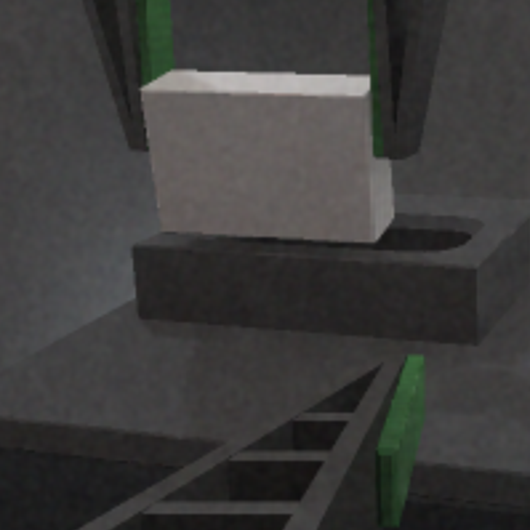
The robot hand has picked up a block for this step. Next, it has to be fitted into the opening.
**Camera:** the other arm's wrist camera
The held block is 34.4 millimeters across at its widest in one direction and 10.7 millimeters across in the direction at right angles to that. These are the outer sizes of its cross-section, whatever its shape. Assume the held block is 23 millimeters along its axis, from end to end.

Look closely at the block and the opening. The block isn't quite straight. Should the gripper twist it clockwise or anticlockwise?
clockwise

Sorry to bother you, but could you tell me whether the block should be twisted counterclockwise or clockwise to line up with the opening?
Clockwise

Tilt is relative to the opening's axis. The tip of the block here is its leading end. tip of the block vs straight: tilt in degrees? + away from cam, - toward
+8°

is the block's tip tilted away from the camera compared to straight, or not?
yes

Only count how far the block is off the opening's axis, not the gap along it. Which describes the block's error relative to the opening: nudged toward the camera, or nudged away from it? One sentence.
It's nudged toward the camera.

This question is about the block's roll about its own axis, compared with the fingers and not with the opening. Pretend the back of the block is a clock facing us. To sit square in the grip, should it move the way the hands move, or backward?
It should move the way the hands move, 4°.

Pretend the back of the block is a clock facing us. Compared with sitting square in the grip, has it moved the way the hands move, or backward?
It has moved backward, 4°.

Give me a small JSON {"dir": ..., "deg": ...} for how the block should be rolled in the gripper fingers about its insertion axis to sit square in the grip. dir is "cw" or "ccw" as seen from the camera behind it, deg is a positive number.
{"dir": "cw", "deg": 4}

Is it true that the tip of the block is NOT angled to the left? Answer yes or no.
yes

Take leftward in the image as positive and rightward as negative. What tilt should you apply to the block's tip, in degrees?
2°

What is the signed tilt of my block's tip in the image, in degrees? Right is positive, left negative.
2°

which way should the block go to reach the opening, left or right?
right

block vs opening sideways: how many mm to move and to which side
10 mm, right

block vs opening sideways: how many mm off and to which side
10 mm, left
